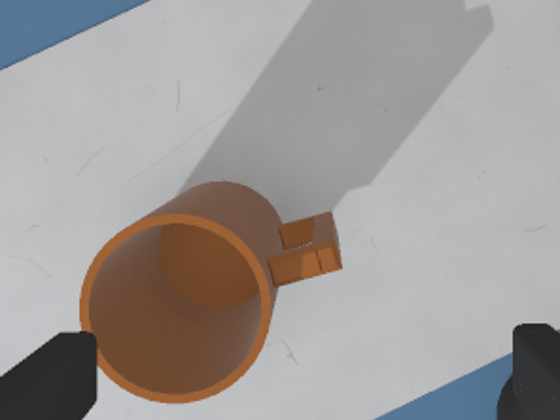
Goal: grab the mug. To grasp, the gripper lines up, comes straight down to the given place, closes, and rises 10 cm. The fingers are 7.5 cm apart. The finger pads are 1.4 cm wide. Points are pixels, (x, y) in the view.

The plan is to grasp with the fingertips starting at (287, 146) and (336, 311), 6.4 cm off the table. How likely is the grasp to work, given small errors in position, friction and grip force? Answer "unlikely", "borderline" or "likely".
likely
